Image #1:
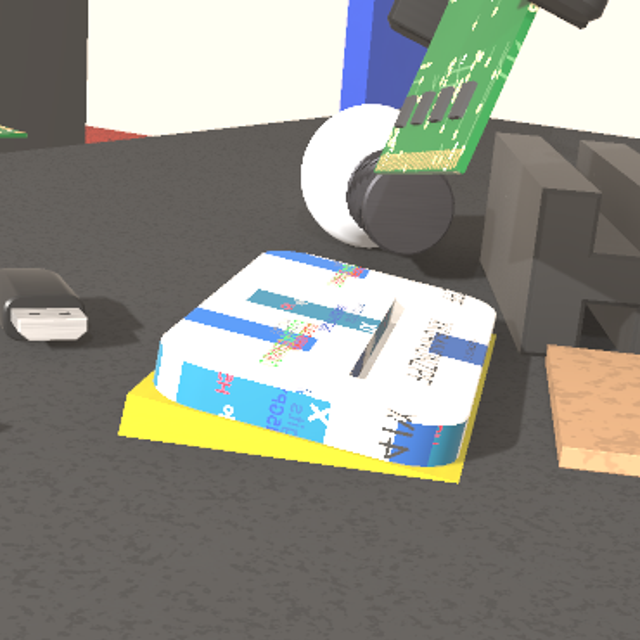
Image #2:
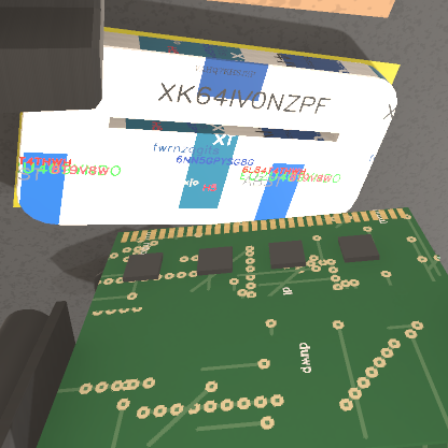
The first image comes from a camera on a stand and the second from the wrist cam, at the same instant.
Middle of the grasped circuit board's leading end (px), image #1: [413, 173]
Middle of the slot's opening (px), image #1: [382, 333]
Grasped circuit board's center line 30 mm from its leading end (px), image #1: [478, 27]
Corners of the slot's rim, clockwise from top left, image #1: [396, 297], [409, 300], [365, 380], [348, 375]
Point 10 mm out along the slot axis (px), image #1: [393, 286]
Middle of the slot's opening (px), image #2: [232, 130]
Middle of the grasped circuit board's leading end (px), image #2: [263, 222]
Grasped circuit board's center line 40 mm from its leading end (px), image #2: [277, 380]
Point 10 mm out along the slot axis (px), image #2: [241, 153]
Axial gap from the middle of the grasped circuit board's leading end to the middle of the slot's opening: 32.6 mm
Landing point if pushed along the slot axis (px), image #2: [232, 134]
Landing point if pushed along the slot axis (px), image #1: [375, 332]
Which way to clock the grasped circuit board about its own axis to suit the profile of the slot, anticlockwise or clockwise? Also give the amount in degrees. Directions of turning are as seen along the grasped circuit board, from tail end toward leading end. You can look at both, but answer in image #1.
Clockwise, 17.7°
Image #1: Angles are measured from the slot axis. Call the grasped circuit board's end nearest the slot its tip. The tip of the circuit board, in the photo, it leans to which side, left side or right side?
left
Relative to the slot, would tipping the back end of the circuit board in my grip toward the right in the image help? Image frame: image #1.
No
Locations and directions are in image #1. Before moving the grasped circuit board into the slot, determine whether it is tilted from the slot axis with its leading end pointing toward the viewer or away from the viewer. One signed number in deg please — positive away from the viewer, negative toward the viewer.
-14.9
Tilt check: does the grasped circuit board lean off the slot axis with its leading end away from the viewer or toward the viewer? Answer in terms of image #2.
Away
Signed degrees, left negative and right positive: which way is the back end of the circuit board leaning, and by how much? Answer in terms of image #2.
-8.6°
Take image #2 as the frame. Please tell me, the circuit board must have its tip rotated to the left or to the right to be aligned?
To the left.
